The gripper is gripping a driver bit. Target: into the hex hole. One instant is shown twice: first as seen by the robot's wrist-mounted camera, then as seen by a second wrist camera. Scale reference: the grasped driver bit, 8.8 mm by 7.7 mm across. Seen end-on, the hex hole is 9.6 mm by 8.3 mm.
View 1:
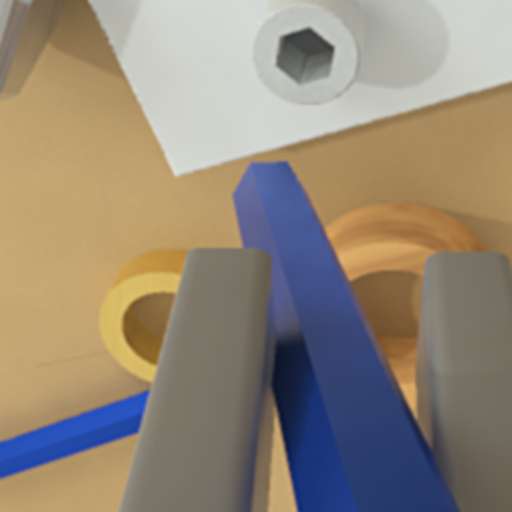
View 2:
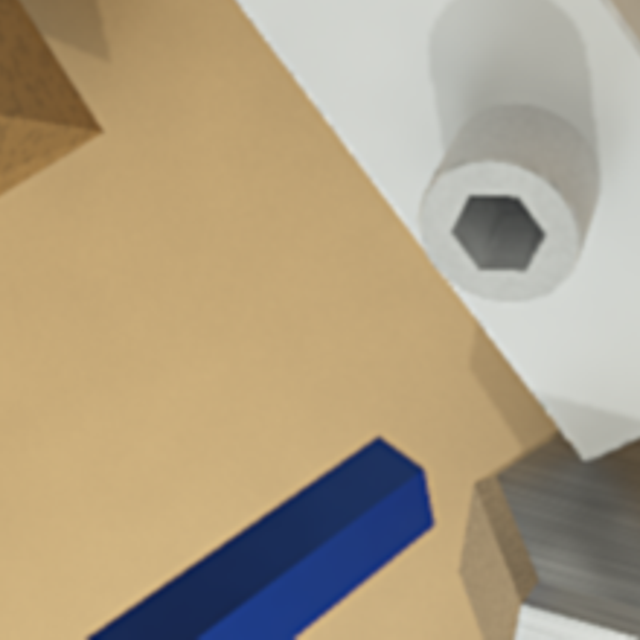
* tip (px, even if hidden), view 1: [269, 192]
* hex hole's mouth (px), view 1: [304, 56]
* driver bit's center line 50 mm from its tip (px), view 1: [322, 347]
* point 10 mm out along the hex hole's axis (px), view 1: [296, 85]
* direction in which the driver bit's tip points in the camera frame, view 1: [-0.15, -0.25, 0.96]
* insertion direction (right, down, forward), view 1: [0.09, -0.53, 0.85]
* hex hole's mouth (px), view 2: [498, 233]
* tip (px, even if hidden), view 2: [393, 488]
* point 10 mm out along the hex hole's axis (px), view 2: [473, 290]
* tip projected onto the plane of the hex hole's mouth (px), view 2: [504, 229]
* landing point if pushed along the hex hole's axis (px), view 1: [307, 61]

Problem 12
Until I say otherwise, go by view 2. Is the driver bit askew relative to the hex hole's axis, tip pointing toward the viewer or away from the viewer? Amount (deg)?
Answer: away, 1 degree

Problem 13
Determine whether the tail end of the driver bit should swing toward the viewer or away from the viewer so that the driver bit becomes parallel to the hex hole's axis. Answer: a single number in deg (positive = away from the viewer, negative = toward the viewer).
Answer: +1

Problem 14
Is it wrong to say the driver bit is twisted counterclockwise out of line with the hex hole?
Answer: Yes

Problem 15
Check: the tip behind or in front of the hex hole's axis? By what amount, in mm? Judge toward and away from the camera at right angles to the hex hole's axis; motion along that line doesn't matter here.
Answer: in front, 0.7 mm

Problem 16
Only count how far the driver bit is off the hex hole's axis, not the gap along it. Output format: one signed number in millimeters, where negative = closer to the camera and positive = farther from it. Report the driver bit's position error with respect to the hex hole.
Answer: -0.7

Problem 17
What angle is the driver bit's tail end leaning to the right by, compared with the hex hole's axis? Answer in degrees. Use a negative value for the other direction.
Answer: -22
